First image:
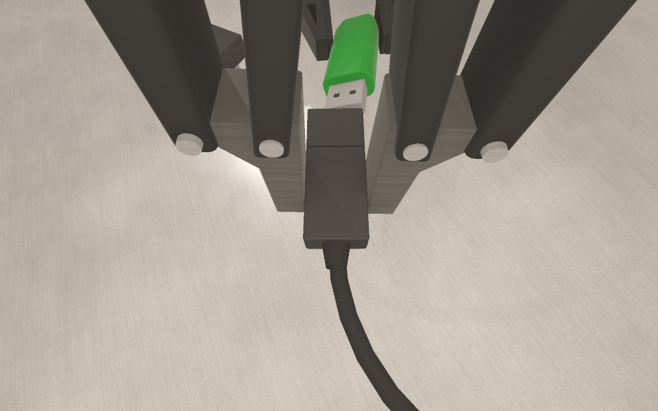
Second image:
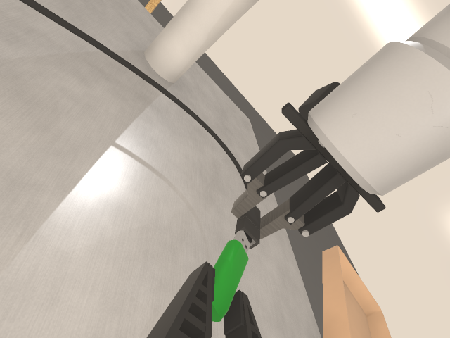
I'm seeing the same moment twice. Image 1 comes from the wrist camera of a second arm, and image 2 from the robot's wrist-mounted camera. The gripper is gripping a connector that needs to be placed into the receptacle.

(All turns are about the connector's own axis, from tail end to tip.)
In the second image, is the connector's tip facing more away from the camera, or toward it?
away
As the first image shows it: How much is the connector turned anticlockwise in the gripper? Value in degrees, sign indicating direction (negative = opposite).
15
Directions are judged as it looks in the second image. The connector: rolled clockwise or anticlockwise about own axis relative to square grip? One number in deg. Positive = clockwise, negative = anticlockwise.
15
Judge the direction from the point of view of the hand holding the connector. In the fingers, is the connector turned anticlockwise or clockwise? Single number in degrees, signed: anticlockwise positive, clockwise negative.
-15
